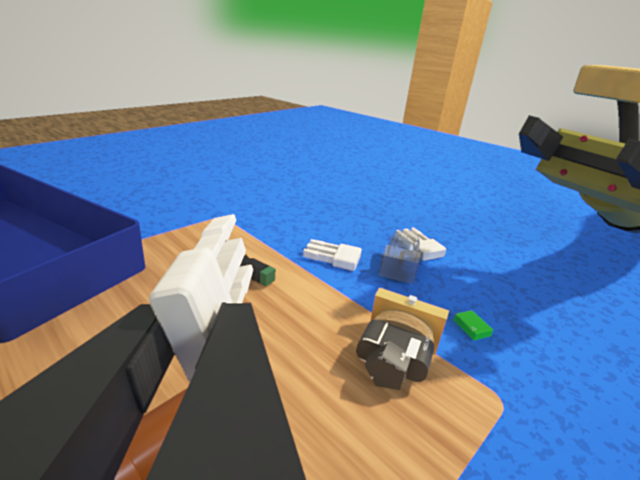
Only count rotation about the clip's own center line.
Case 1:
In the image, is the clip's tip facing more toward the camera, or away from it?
away

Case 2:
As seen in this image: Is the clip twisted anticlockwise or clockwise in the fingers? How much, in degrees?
11 degrees anticlockwise

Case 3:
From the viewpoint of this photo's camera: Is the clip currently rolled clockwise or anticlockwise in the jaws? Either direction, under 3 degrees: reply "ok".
anticlockwise

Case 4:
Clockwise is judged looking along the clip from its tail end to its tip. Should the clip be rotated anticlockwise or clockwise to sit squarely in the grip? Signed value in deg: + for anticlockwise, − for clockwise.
-11
